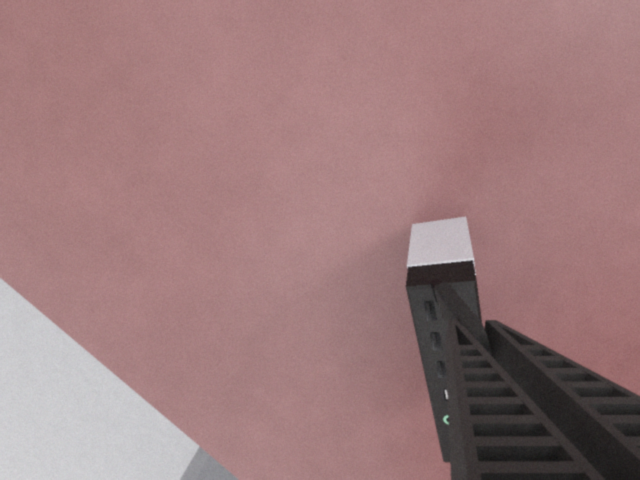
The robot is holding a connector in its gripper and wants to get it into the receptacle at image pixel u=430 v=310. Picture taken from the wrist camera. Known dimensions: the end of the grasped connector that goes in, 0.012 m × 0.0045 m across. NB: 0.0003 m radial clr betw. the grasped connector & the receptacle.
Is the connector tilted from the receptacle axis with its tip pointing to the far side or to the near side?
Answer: far side
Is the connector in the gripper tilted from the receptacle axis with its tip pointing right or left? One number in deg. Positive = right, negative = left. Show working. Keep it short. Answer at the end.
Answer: Tip at (437, 289)
30 mm back along its center line: (459, 319)
If it were straight, that would be at (437, 329)
The difference has a component of 21.7 px right
At about 2.55 px/mm, that's 21.7 / 2.55 = 8.5 mm
Its rear end leans asin(8.5 / 30) = 16° that way, so its tip points left
Answer: -16
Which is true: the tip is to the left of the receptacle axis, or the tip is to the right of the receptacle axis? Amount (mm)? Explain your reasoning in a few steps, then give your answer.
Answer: Tip at (437, 289), receptacle at (430, 310)
Gap along the axis ≈ 3.2 mm
Pushed straight in, it lands at (437, 286)
Its miss has a component of 6.7 px right
Scale that way ≈ 2.07 px/mm
Offset = 6.7 / 2.07 = 3.2 mm
Answer: 3.2 mm right
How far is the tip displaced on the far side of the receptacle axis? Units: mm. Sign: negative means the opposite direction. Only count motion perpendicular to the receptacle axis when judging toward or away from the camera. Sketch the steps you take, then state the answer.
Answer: Tip at (437, 289), receptacle at (430, 310)
Gap along the axis ≈ 3.2 mm
Pushed straight in, it lands at (437, 286)
Its miss has a component of 25.0 px to the near side
Scale that way ≈ 1.63 px/mm
Offset = 25.0 / 1.63 = 15.3 mm
Answer: -15.3
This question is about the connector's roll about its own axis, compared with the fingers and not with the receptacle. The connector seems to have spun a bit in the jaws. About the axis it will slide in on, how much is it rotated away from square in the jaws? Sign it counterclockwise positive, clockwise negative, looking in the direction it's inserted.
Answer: 19°
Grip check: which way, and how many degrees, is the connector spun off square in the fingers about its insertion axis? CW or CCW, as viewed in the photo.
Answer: CCW 19°
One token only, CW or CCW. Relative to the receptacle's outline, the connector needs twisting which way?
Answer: CW
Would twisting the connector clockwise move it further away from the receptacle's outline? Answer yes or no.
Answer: No
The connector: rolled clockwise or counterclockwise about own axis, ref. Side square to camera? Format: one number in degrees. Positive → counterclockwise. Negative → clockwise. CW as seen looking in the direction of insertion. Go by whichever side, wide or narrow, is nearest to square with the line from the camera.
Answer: -19
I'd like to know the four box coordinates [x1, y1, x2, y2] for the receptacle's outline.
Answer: [423, 300, 437, 320]
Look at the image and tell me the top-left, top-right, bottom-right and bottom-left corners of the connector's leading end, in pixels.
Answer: (429, 280), (438, 277), (444, 298), (435, 301)
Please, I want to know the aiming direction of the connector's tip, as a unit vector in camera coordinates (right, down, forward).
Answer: [0.00, -0.28, 0.96]
